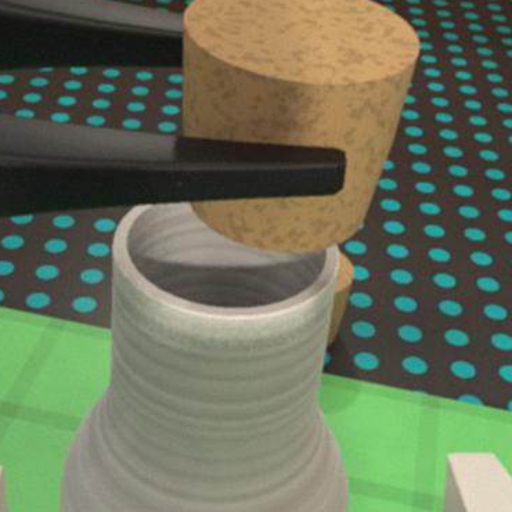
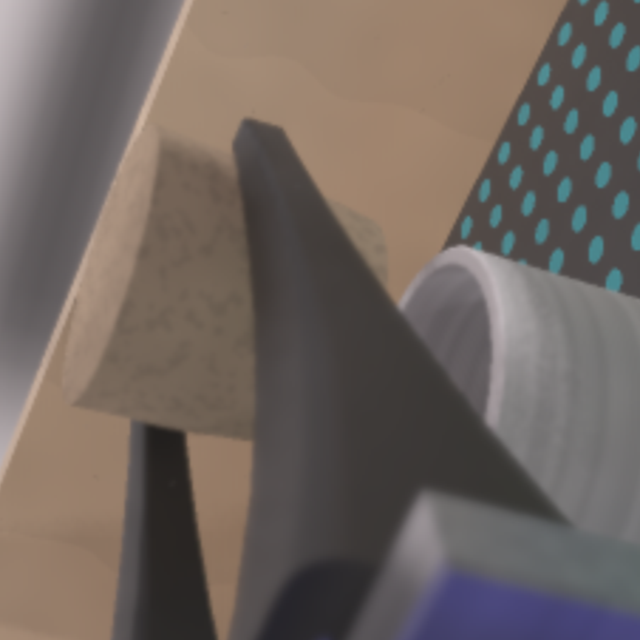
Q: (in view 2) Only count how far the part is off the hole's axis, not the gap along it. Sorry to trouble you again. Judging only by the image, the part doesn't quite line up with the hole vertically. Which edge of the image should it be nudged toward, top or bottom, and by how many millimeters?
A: Bottom, 5.3 mm
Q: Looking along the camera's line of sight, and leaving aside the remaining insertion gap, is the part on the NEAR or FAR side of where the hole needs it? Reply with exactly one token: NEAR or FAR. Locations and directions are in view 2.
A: FAR
